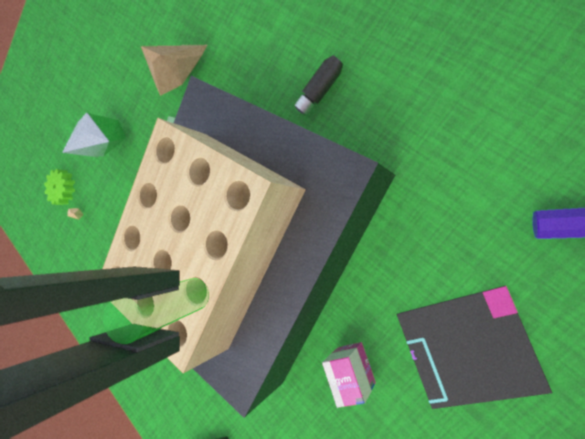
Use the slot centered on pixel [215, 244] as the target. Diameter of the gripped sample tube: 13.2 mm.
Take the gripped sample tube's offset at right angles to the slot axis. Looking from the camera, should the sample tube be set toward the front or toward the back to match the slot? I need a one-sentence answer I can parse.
It should be set toward the back.

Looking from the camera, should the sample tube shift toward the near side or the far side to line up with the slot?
Far side

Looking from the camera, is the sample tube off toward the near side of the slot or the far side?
Near side

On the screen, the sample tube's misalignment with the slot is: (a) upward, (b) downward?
(b) downward

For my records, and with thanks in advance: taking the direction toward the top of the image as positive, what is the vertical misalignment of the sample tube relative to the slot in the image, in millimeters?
-21.9 mm

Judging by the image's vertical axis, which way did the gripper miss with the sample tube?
Down

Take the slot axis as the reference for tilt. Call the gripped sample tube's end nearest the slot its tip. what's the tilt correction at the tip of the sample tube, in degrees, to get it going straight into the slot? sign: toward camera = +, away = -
+14°

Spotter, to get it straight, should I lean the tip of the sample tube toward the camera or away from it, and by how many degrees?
Toward the camera, 14°

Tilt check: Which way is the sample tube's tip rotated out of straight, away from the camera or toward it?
The tip is rotated 14° away from the camera.
